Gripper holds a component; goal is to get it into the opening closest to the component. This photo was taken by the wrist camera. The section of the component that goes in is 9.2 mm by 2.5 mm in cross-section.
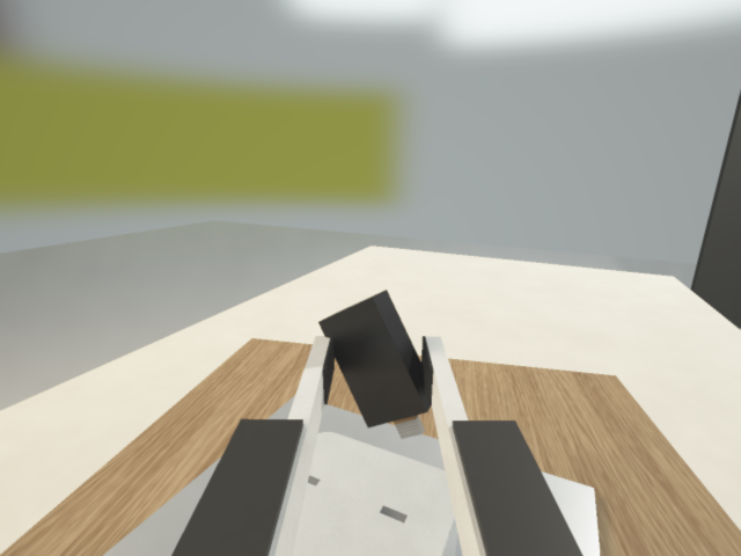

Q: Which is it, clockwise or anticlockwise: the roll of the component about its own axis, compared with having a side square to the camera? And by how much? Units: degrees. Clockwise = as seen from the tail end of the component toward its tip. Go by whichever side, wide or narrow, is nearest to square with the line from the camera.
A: Clockwise, 32.5°
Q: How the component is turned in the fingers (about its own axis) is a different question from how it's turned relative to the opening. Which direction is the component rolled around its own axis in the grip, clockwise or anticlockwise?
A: Clockwise
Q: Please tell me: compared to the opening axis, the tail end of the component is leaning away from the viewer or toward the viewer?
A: Away
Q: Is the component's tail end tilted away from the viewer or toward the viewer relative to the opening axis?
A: Away
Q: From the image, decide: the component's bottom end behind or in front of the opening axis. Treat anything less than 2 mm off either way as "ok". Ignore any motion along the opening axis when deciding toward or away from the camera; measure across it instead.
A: ok
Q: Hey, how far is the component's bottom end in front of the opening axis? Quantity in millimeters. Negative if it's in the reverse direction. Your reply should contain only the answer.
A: 0.7
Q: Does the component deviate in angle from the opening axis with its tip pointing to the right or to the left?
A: Right
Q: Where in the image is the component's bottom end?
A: (413, 434)
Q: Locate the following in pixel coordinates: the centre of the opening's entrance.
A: (393, 513)
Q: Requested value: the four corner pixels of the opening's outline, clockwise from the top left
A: (383, 505), (407, 515), (404, 523), (379, 512)
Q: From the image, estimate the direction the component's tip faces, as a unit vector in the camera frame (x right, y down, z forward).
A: [0.43, 0.90, -0.02]
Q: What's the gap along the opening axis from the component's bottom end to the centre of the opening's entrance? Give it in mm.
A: 37.2 mm
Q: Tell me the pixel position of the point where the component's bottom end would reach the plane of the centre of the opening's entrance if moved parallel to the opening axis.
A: (408, 517)
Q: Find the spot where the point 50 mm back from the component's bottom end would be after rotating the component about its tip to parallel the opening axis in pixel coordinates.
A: (420, 303)
